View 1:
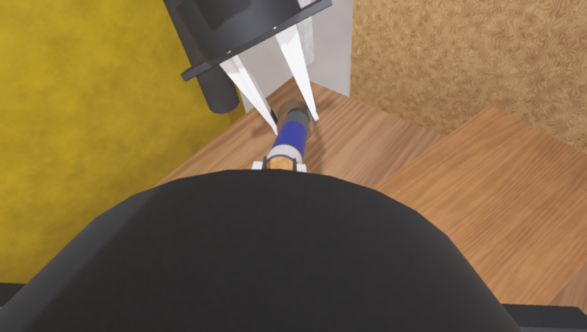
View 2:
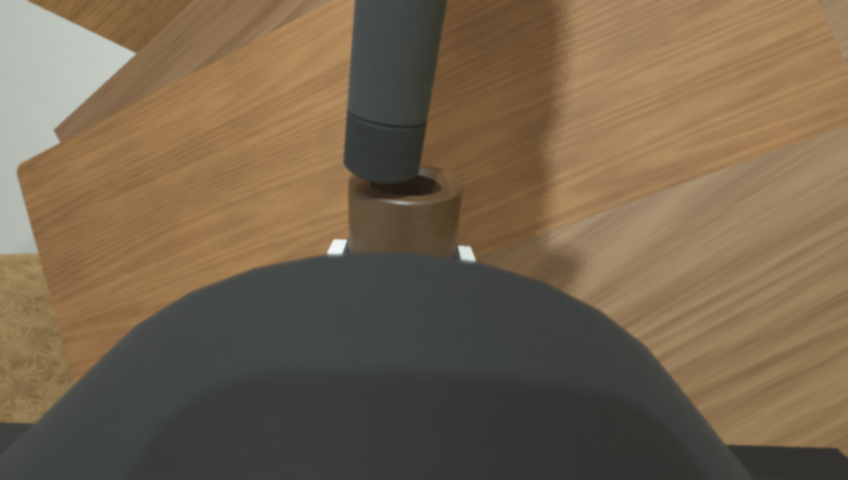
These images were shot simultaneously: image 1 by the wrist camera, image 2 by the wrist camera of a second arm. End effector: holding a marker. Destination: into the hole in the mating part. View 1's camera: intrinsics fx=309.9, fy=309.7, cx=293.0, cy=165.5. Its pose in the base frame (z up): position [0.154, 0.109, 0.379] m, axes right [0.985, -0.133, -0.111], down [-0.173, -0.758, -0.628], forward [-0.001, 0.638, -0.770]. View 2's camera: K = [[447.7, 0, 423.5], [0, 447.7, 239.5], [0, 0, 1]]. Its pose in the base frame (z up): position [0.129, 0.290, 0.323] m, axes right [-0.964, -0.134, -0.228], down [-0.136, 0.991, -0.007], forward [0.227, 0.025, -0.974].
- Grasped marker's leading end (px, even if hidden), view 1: (298, 118)
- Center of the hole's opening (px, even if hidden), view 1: (294, 128)
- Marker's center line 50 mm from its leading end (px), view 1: (291, 140)
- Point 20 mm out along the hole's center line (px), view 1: (295, 136)
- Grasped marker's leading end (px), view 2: (381, 169)
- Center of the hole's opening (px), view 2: (406, 179)
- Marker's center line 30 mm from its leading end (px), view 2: (398, 21)
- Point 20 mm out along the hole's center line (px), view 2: (410, 94)
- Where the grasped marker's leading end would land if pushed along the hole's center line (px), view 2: (380, 189)
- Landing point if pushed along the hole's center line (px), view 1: (297, 116)

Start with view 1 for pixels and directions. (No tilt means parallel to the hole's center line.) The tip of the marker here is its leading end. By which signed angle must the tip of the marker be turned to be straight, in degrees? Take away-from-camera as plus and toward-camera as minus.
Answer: -1.5°

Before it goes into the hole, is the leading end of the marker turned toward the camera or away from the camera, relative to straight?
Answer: away

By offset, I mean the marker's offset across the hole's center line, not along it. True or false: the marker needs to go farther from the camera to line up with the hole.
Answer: True

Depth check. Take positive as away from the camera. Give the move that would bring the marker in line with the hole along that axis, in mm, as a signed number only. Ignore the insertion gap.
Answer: +8.4

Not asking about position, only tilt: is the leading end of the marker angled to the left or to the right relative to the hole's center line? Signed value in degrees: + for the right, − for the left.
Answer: 6.1

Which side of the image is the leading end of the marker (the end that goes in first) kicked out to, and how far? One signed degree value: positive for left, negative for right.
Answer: -6.1°

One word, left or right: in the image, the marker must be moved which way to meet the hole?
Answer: left

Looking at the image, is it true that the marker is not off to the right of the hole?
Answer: No

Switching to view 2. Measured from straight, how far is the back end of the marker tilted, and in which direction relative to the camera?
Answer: 3.7°, toward the camera

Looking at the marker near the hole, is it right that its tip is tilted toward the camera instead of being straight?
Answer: No

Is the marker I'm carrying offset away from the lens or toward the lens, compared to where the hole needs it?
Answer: It's offset toward the lens.
